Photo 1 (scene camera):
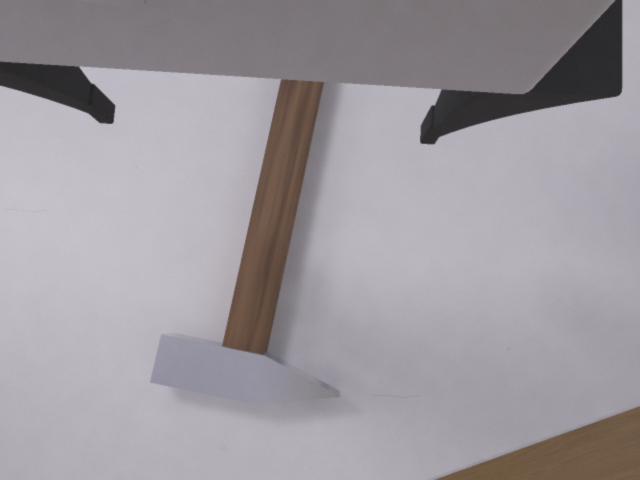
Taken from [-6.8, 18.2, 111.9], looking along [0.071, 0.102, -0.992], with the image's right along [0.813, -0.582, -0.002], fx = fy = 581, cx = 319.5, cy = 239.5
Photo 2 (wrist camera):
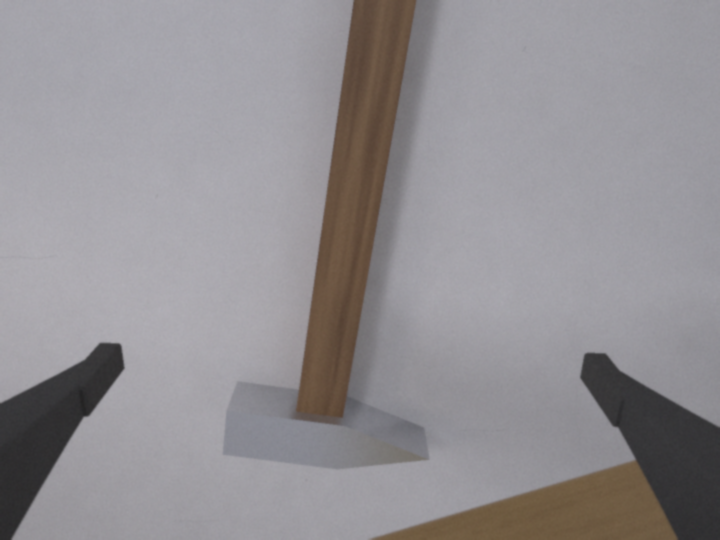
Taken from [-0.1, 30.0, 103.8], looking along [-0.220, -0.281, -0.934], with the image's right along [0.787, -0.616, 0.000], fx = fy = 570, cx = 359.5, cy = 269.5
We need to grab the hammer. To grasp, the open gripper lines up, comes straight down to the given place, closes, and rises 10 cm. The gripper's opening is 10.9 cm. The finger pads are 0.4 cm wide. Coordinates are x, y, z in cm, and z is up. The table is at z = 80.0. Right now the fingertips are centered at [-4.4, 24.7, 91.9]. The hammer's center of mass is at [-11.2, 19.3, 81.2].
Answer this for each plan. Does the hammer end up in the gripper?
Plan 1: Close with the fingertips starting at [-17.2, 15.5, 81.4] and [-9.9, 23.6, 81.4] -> Yes
